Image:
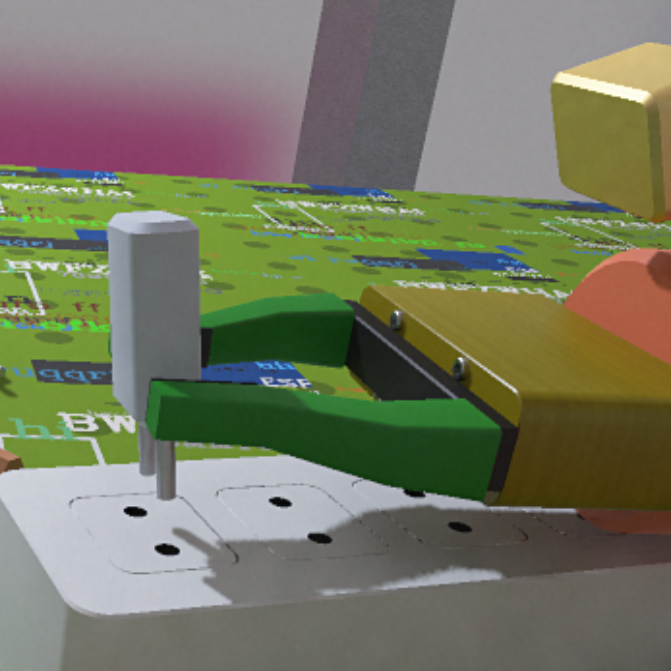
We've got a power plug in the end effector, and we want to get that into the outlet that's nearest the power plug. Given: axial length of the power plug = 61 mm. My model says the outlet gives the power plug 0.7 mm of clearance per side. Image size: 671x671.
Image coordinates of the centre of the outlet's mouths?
(150,530)
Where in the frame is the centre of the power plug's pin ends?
(157,486)
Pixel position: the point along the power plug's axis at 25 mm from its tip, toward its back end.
(154,379)
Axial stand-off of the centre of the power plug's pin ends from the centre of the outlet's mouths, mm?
11.0 mm
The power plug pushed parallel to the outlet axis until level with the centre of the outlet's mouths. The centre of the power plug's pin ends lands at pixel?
(151,528)
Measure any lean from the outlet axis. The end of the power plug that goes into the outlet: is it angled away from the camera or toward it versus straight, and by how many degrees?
Toward the camera, 7°
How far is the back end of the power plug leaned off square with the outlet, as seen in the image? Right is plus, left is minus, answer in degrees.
-9°
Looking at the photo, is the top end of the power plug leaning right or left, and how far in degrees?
Left, 9°
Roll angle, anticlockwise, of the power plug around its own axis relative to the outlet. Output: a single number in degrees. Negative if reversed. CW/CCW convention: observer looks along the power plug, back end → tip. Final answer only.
-11
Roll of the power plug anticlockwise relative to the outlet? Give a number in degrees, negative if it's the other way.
-11
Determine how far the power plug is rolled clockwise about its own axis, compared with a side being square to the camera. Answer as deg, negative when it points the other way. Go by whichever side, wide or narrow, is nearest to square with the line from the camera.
-12
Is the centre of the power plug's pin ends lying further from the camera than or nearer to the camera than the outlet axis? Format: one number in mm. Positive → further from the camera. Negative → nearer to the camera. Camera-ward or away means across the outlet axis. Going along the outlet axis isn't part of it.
1.0
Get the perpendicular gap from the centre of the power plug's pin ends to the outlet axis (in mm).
1.0
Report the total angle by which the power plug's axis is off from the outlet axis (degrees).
11
